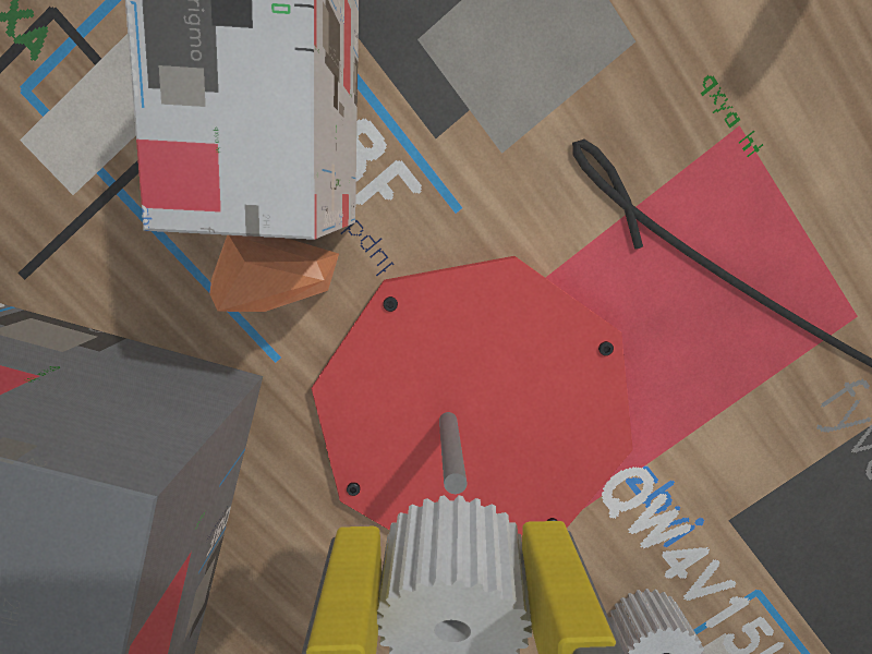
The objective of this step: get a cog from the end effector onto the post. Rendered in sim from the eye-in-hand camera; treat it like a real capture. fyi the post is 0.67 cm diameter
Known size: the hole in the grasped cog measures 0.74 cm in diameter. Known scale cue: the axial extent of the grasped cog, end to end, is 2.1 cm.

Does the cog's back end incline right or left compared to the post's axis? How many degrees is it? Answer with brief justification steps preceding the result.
Leading end at (454,544)
20 mm back along its center line: (452,628)
If it were straight, that would be at (460,609)
The difference has a component of 10.0 px left
At about 5.03 px/mm, that's 10.0 / 5.03 = 2.0 mm
Its back end leans asin(2.0 / 20) = 6° that way, so its leading end points right
Answer: Left, 6 degrees
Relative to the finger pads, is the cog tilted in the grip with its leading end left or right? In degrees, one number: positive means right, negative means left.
+4
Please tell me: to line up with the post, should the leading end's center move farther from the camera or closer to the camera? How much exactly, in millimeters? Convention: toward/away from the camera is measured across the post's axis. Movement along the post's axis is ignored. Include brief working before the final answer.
Leading end at (454,544), post at (455,483)
Gap along the axis ≈ 30.6 mm
Pushed straight on, it lands at (448,476)
Its miss has a component of 8.2 px closer to the camera
Scale that way ≈ 3.09 px/mm
Offset = 8.2 / 3.09 = 2.7 mm
Answer: Farther, 2.7 mm
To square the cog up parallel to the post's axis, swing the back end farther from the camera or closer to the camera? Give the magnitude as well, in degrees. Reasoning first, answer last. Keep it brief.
If it were straight, the cog would be seen about 37° from end-on
It's seen about 51° from end-on
Its back end leans 51 - 37 = 14° farther from the camera, so its leading end points closer to the camera
Answer: Closer, 14 degrees
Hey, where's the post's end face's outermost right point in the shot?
(466,482)
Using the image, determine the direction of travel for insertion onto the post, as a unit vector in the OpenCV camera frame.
[-0.03, -0.24, 0.97]
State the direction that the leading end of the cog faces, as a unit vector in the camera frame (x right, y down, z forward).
[0.05, -0.48, 0.88]
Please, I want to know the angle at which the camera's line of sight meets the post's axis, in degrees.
31 degrees
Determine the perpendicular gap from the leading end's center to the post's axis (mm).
3.3 mm
